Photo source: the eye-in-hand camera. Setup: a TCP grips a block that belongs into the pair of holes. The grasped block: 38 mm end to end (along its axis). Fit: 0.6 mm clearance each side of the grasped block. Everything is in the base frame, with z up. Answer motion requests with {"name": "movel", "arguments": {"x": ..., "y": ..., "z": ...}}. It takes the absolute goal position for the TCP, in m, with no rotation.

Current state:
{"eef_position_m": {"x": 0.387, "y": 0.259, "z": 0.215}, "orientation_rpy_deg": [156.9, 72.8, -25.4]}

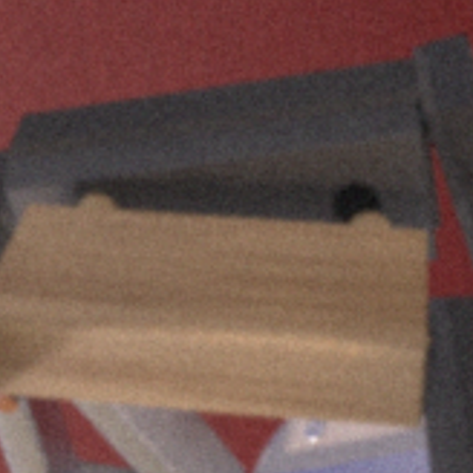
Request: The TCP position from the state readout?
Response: {"x": 0.387, "y": 0.259, "z": 0.215}
